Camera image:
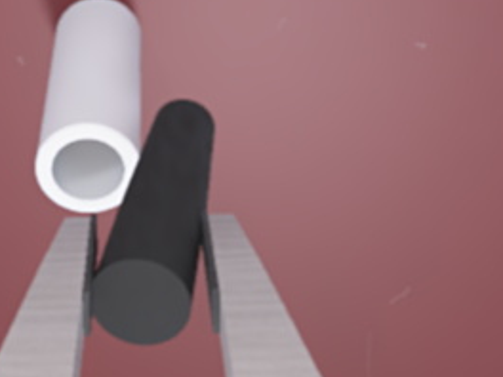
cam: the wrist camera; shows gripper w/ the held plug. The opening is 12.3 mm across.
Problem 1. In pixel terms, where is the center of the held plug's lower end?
(184, 126)
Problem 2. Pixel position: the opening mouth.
(88, 169)
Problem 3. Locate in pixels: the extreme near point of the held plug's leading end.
(185, 99)
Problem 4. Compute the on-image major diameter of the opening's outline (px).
75 px
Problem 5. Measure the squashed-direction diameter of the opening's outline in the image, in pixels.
62 px
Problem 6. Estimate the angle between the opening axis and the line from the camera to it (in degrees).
33.3°
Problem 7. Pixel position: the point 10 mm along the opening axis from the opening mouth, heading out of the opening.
(85, 205)
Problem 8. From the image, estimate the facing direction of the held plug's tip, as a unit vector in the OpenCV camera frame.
[0.14, -0.38, 0.91]
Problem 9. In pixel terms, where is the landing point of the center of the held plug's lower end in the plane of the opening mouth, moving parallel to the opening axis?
(183, 119)
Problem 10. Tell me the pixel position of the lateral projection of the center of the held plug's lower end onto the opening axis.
(87, 177)
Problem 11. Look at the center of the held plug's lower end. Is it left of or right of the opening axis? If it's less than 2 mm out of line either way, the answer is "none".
right
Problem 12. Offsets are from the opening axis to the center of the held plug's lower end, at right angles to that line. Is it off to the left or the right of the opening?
right
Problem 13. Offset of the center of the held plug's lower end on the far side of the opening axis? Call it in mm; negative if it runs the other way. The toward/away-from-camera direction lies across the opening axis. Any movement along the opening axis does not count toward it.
-9.7
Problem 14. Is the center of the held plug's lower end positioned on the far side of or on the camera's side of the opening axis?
camera's side
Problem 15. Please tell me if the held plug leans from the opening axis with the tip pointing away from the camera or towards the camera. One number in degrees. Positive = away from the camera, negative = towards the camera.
2.8
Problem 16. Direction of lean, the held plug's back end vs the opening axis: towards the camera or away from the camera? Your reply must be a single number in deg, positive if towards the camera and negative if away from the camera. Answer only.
2.8
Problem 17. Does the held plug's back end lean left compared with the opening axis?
yes
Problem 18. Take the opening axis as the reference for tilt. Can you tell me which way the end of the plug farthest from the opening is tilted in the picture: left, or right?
Left
